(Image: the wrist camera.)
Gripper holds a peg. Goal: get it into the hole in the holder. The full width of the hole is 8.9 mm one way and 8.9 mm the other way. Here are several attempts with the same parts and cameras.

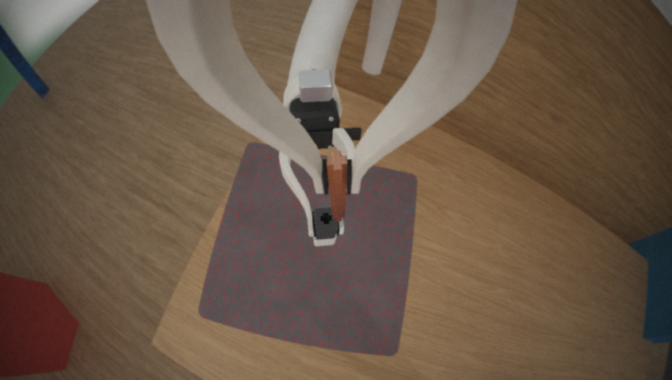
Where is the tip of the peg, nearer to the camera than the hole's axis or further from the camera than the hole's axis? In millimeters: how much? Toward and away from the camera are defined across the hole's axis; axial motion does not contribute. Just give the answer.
5.1 mm nearer
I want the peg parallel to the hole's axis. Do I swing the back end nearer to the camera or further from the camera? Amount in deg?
2° further
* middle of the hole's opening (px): [326, 218]

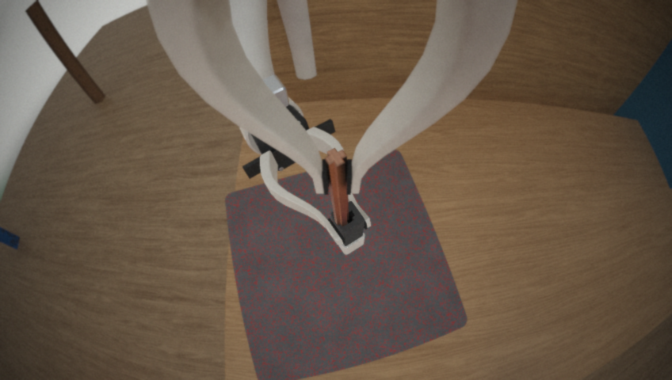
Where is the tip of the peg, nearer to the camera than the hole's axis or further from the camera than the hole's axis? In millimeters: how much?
3.0 mm nearer
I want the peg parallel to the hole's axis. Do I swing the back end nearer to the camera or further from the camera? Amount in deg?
0°
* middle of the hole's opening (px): [347, 216]

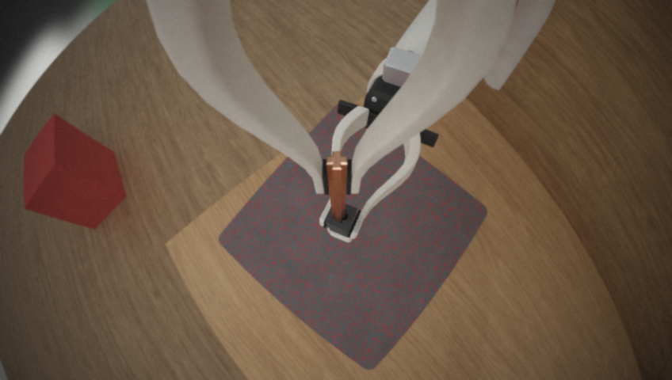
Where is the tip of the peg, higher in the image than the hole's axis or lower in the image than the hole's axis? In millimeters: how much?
0.7 mm lower
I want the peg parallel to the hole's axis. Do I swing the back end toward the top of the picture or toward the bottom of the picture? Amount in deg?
5° down
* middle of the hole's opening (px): [340, 214]

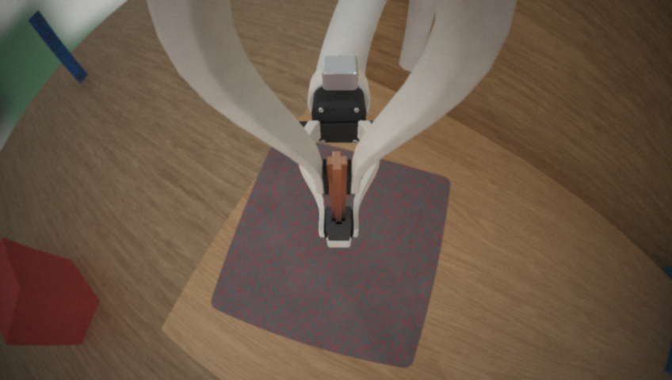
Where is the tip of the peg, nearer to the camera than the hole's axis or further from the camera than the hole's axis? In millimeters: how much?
0.0 mm
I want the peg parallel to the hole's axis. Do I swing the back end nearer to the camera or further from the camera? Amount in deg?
0°
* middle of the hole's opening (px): [338, 217]

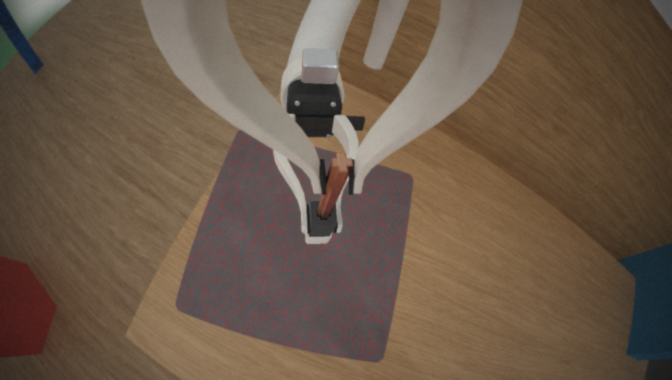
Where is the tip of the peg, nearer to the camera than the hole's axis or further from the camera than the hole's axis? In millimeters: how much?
0.0 mm
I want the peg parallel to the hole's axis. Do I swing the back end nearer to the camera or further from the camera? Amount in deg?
2° further
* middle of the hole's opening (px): [323, 212]

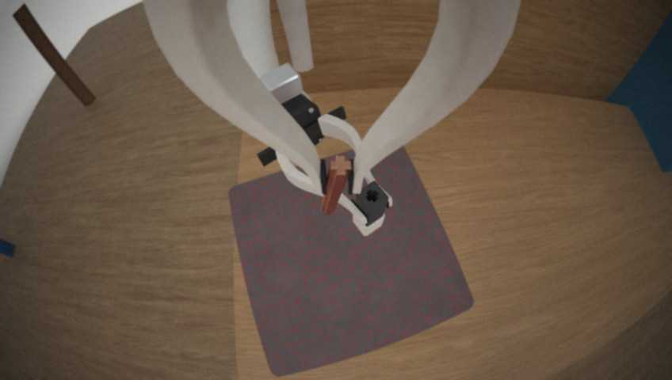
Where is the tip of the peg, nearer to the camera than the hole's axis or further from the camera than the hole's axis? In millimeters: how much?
11.1 mm nearer
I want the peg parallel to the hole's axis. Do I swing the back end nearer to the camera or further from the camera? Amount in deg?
7° further
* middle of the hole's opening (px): [372, 195]

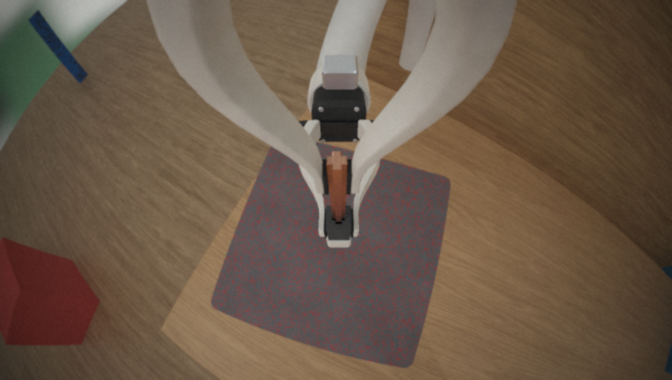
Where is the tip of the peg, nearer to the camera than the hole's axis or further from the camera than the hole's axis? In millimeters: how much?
0.1 mm nearer
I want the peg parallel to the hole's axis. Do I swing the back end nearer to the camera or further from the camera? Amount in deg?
0°
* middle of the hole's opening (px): [338, 217]
